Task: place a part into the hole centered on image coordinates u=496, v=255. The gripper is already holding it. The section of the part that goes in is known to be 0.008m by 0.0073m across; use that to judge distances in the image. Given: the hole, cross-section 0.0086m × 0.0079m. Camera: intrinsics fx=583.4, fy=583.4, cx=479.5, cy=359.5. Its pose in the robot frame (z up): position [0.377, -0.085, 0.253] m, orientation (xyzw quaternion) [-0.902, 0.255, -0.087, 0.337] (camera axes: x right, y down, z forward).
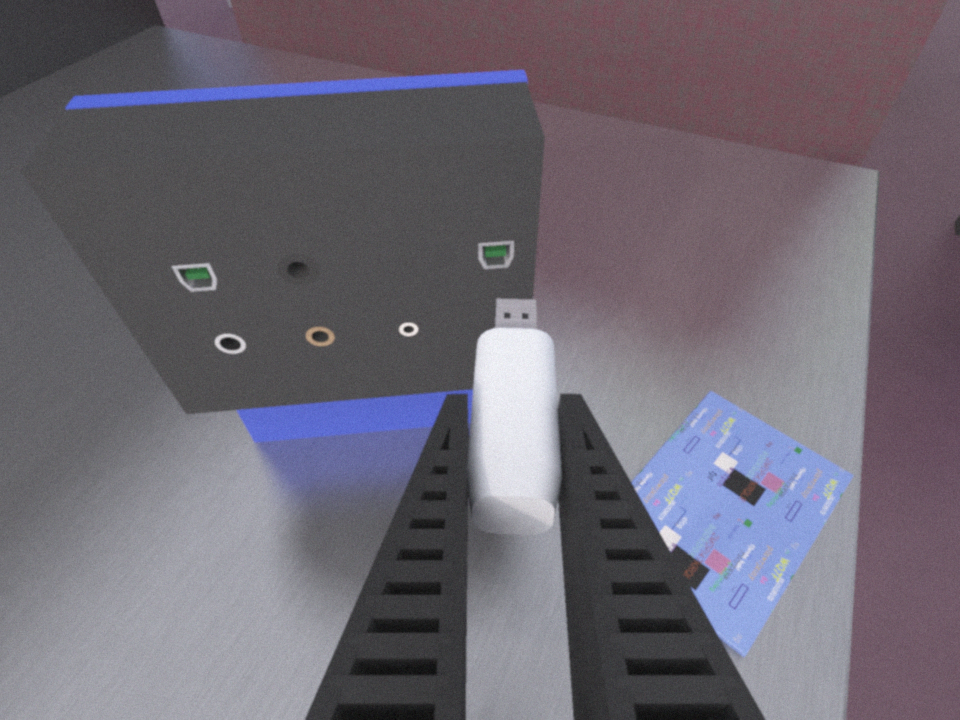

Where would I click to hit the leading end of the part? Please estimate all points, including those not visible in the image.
(515, 312)

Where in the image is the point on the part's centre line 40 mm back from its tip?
(513, 469)

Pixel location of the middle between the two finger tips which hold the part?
(512, 414)

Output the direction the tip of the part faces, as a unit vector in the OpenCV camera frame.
[0.05, -0.68, 0.73]

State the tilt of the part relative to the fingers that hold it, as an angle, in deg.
7°

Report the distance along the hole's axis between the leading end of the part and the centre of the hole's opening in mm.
56 mm

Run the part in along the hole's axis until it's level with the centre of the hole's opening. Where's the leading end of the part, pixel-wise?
(487, 168)

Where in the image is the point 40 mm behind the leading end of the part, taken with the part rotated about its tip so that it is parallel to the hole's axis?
(549, 483)

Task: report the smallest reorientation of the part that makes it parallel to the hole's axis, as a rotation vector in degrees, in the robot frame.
[6, -3, 9]

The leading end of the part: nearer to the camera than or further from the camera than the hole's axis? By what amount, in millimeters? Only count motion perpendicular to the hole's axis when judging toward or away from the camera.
nearer, 30 mm

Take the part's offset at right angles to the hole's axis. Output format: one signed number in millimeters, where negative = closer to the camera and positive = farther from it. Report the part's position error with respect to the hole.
-30

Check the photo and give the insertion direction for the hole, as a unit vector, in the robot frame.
[0.43, 0.90, 0.00]

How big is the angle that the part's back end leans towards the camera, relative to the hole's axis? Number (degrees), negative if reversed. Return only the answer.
8

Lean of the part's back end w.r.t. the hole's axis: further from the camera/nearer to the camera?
nearer

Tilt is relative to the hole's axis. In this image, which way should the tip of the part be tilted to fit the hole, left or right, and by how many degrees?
Left, 7 degrees

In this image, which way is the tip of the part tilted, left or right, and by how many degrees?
Right, 7 degrees
